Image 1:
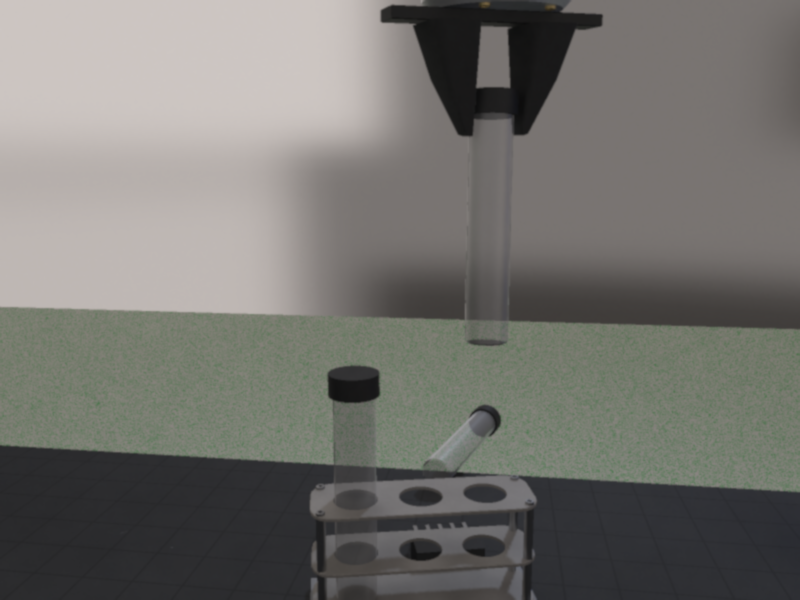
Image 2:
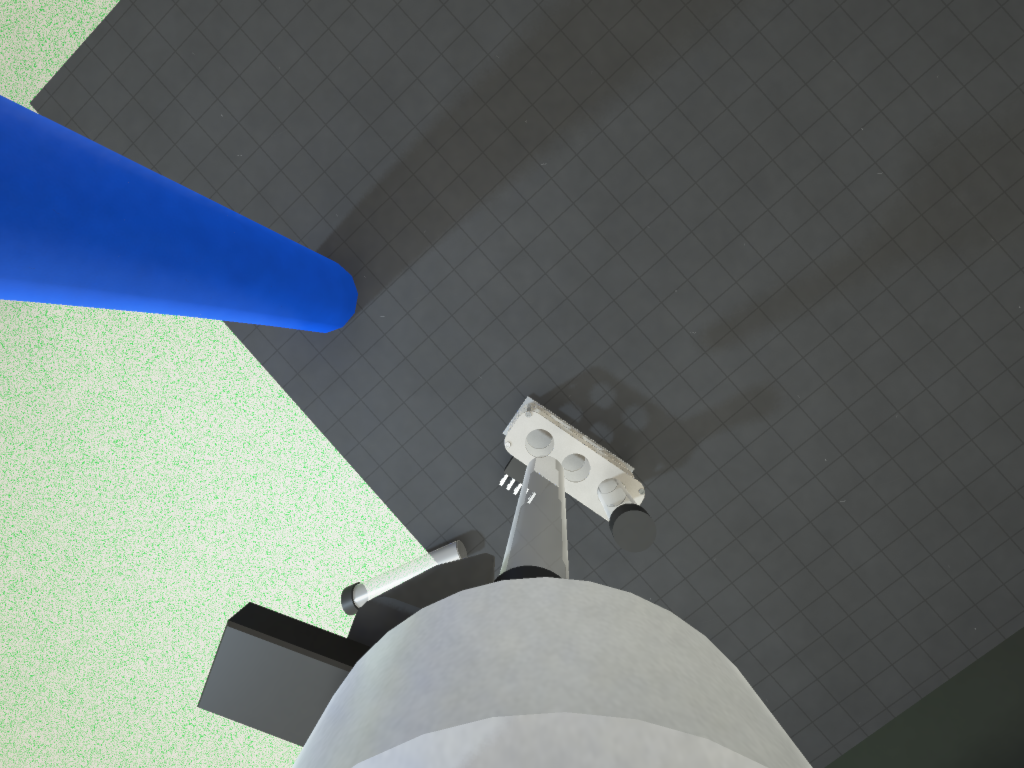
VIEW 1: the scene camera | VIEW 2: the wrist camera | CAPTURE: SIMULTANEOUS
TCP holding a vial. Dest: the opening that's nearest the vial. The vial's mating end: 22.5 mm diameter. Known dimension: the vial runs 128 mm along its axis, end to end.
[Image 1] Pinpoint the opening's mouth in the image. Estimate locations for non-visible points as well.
[484, 492]
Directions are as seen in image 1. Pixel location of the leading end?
[486, 342]
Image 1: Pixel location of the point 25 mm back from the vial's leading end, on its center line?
[487, 294]
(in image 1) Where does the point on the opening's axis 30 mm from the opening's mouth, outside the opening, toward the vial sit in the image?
[485, 441]
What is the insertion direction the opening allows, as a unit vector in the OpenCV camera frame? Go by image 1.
[0.00, 0.98, 0.19]
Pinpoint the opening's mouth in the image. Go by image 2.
[539, 443]
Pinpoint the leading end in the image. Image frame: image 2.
[544, 473]
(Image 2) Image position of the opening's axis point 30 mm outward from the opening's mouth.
[540, 452]
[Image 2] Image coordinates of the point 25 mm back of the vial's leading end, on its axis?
[543, 489]
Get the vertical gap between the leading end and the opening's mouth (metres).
0.0854
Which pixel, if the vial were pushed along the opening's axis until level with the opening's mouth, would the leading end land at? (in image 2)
[542, 442]
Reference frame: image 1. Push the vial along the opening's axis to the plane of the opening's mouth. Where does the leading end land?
[482, 494]
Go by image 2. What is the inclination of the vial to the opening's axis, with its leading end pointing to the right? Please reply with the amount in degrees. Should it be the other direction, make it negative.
3
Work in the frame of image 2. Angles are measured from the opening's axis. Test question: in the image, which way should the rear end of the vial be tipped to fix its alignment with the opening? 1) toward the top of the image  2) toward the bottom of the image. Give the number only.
1
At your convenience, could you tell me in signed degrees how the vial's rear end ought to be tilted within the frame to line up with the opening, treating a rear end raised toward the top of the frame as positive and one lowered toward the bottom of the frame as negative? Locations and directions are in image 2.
+3°
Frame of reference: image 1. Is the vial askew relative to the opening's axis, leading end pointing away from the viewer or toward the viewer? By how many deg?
4° toward
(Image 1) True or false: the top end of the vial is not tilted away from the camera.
False
